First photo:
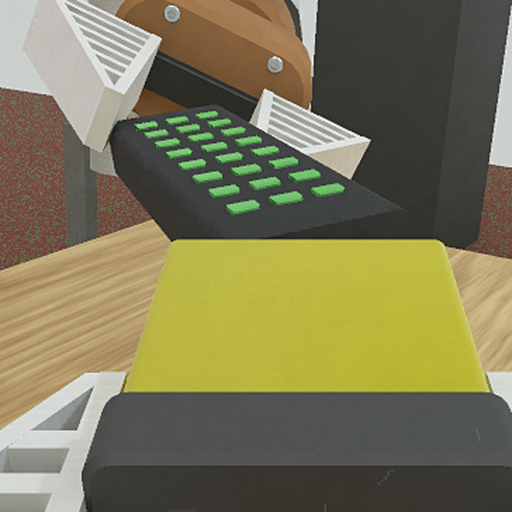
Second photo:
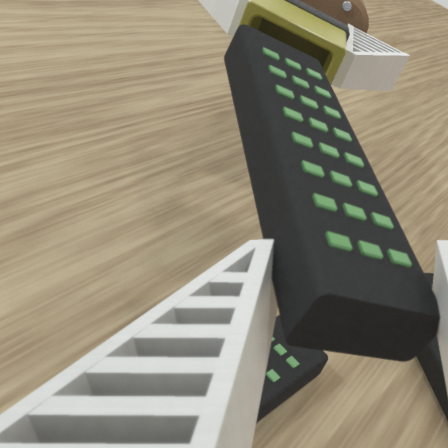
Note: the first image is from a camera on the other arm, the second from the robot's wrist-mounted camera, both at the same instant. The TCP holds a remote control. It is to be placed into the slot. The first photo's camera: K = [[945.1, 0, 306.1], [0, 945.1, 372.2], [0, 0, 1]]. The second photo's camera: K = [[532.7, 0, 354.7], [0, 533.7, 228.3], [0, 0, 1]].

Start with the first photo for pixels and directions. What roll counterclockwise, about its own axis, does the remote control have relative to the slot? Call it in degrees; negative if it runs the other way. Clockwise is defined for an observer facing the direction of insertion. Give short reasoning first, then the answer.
Across its tip, its midline runs from (232, 290) to (413, 250)
Matched to the slot, that would run from (232, 282) to (413, 257)
So it's rolled about 5° clockwise
Final answer: -5
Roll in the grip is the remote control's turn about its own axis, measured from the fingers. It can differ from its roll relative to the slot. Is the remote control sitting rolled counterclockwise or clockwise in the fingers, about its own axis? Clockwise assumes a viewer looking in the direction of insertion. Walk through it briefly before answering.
Across its tip, its midline runs from (232, 290) to (413, 250)
Square in the fingers, that would run from (240, 235) to (402, 300)
So it's rolled about 33° clockwise
Final answer: clockwise
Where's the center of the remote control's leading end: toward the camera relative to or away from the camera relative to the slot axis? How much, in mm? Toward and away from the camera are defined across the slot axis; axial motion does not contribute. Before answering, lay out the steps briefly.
Tip at (325, 269), slot at (306, 310)
Gap along the axis ≈ 15.8 mm
Pushed straight in, it lands at (327, 316)
Its miss has a component of 5.9 px away from the camera
Scale that way ≈ 6.08 px/mm
Offset = 5.9 / 6.08 = 1.0 mm
Final answer: away, 1.0 mm
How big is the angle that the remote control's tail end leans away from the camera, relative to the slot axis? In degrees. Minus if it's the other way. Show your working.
Tip at (325, 269)
50 mm back along its center line: (238, 198)
If it were straight, that would be at (321, 165)
The difference has a component of 25.0 px away from the camera
At about 4.67 px/mm, that's 25.0 / 4.67 = 5.4 mm
Its tail end leans asin(5.4 / 50) = 6° that way, so its tip points toward the camera
Final answer: 6
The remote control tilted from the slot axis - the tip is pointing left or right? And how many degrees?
right, 20°
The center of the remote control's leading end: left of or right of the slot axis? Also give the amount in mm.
right, 3.0 mm
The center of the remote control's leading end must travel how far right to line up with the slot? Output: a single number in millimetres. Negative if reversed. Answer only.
-3.0
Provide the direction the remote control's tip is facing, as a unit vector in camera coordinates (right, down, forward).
[0.34, 0.39, -0.86]
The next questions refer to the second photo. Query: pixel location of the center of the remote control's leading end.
(273, 61)
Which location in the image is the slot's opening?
(286, 54)
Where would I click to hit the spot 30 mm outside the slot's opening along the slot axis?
(277, 71)
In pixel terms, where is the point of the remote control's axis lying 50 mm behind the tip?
(302, 141)
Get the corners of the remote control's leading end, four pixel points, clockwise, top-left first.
(240, 21), (321, 61), (301, 96), (221, 61)
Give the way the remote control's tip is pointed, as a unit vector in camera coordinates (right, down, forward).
[-0.27, -0.66, 0.70]
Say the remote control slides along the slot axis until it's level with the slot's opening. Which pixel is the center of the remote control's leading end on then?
(278, 52)
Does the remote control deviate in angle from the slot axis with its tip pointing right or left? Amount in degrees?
left, 15°
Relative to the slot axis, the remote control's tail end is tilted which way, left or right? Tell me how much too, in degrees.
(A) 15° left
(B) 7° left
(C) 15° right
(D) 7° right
C
